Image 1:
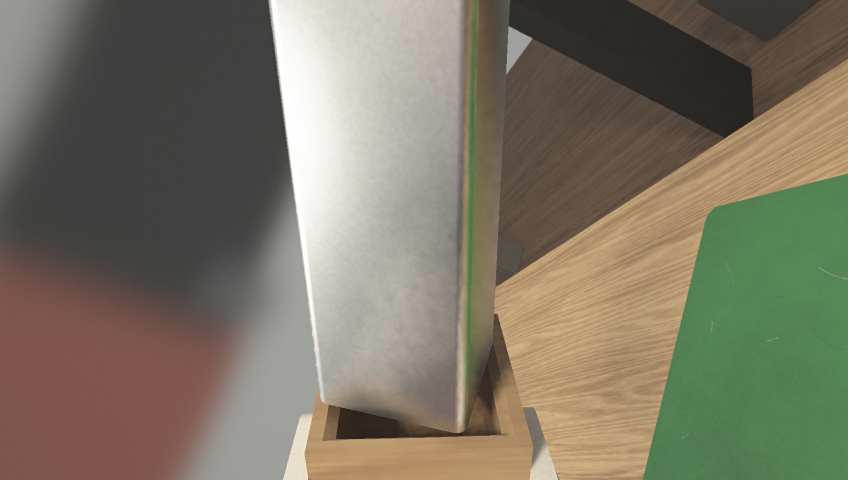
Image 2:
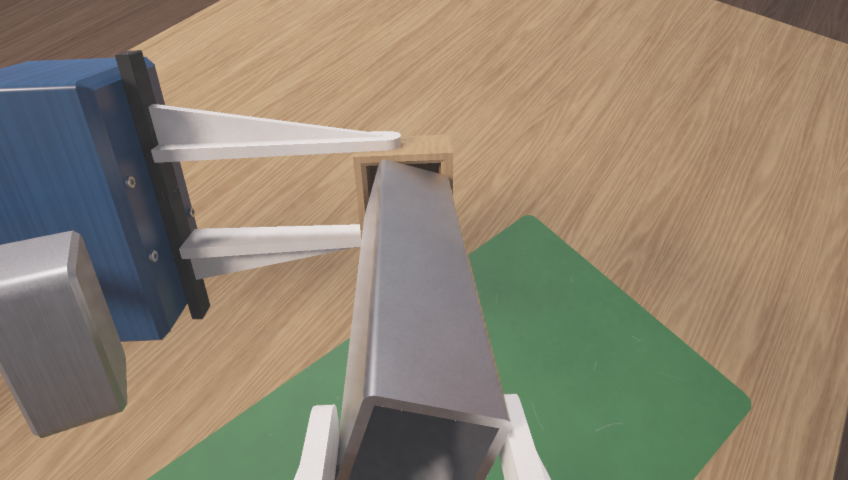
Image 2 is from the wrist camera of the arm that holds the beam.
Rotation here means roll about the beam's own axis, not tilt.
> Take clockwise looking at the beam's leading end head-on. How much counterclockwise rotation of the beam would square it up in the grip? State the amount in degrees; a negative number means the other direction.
-19

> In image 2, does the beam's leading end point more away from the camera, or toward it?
Away

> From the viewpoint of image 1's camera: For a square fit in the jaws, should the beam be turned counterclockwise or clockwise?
Counterclockwise
